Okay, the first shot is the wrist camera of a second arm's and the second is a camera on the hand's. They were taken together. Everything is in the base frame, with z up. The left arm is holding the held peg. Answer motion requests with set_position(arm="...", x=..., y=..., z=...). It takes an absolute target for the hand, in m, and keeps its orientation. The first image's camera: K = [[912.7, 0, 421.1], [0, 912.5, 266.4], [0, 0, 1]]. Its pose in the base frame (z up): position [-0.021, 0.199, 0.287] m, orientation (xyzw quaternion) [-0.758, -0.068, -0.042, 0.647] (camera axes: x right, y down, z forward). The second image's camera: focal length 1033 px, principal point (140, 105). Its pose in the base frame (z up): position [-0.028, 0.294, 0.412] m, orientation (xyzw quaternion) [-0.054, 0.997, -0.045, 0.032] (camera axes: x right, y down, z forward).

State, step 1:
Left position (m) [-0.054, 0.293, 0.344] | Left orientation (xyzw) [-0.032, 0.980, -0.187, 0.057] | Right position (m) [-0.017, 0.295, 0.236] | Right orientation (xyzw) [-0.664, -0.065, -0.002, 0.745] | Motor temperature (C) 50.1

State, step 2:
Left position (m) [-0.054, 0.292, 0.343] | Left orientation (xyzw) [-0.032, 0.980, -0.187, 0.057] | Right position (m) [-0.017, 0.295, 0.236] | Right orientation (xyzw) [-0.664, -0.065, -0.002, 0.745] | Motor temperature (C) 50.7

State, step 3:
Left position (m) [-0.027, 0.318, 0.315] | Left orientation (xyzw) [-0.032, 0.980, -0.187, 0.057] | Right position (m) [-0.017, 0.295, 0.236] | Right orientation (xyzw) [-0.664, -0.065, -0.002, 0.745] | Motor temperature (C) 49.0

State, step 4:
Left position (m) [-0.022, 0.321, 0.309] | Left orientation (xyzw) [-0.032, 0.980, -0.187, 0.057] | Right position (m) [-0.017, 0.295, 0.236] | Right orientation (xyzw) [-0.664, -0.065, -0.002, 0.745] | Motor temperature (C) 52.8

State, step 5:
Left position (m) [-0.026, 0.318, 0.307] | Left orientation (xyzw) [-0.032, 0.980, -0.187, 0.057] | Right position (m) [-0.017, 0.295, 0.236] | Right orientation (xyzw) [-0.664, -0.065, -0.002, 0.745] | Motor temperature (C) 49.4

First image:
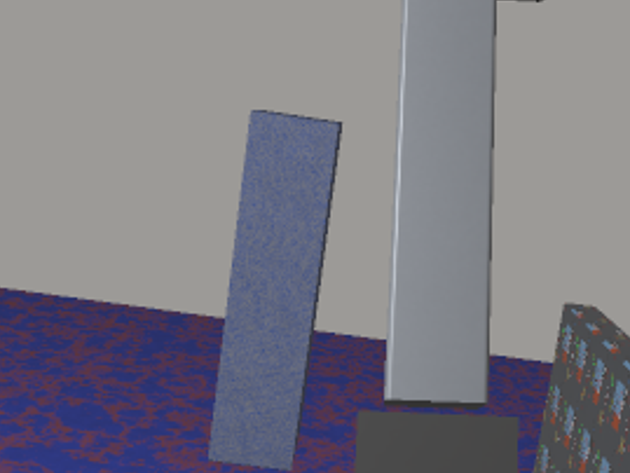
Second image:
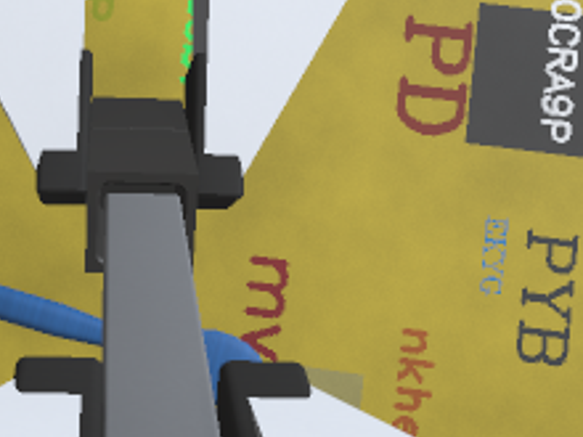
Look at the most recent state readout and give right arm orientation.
[-0.664, -0.065, -0.002, 0.745]

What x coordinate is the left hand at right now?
-0.026

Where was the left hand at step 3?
[-0.027, 0.318, 0.315]
